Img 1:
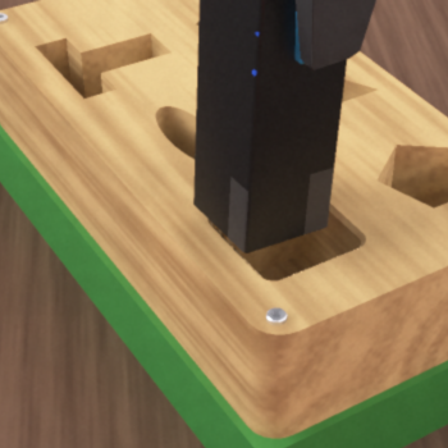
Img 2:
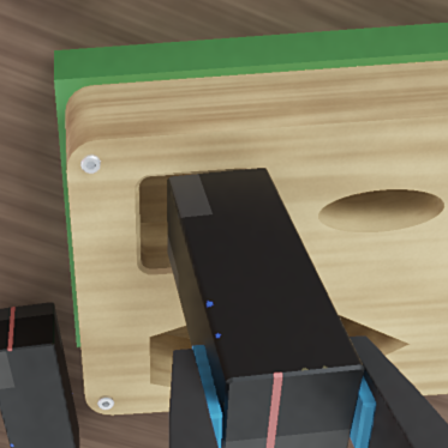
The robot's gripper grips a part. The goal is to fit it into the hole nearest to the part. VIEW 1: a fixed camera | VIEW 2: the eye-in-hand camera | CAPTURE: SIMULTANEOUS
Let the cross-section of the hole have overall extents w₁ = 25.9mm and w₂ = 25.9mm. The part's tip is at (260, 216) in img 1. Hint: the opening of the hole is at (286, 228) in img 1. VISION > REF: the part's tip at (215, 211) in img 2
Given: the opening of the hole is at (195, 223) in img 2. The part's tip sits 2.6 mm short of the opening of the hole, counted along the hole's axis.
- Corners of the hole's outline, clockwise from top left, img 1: (207, 216), (302, 182), (366, 241), (269, 281)
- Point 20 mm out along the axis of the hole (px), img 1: (289, 155)
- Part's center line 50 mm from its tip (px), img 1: (275, 5)
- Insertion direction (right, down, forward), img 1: [-0.04, 0.73, 0.68]
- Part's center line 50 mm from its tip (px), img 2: (273, 372)
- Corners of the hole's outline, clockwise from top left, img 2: (139, 179), (253, 171), (247, 265), (141, 272)
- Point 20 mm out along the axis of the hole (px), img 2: (209, 272)
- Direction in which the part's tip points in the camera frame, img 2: [-0.06, -0.60, 0.80]
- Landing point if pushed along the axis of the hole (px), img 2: (213, 206)
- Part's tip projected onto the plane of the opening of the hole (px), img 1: (259, 225)
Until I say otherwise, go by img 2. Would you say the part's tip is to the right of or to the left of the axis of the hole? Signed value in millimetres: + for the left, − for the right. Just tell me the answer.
-5.2
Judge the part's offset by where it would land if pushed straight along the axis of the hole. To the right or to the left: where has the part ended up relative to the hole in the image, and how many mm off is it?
To the right, 5.2 mm
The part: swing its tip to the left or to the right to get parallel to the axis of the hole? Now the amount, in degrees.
Right, 1 degree
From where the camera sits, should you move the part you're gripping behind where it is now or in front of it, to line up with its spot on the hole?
Behind
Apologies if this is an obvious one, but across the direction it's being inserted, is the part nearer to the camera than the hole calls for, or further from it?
nearer
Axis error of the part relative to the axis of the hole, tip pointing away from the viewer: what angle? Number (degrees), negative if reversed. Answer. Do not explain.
-5
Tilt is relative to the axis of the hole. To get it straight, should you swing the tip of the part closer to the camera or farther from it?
farther
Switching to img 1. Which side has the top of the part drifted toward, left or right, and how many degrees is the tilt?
Right, 3°
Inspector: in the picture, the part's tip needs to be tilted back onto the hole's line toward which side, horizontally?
Right
